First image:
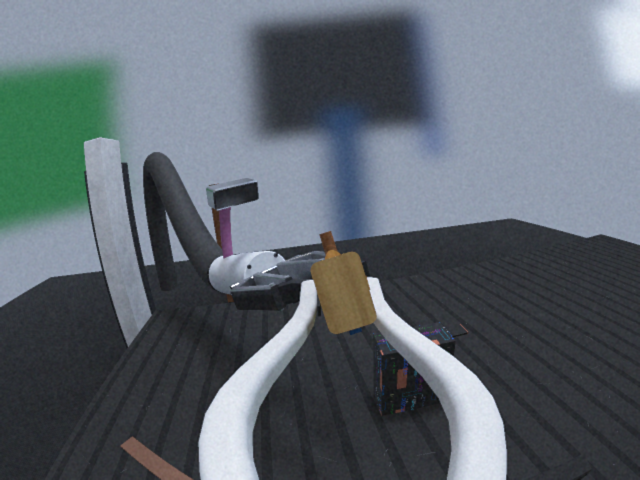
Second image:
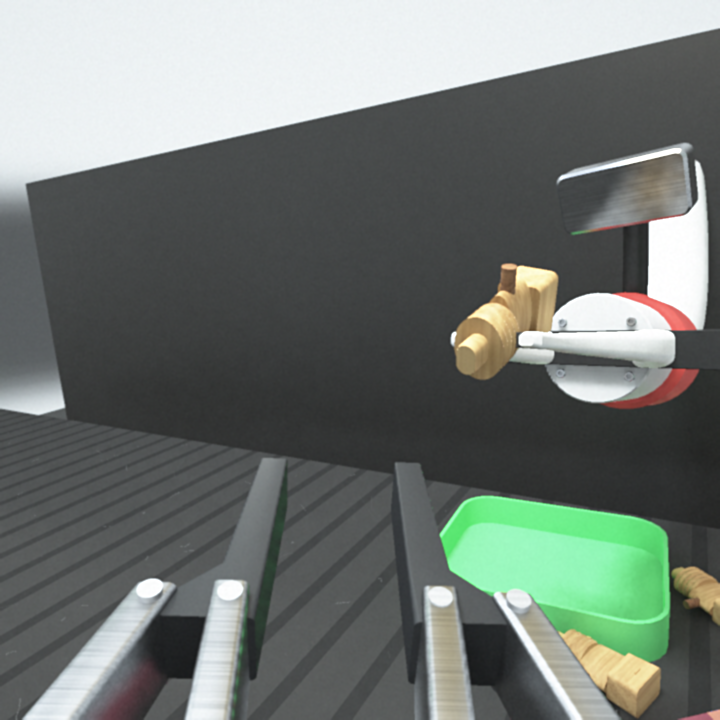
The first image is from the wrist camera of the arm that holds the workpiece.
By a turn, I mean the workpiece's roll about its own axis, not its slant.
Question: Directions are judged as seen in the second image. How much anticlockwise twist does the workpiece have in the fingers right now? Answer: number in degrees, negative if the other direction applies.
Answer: -14.7
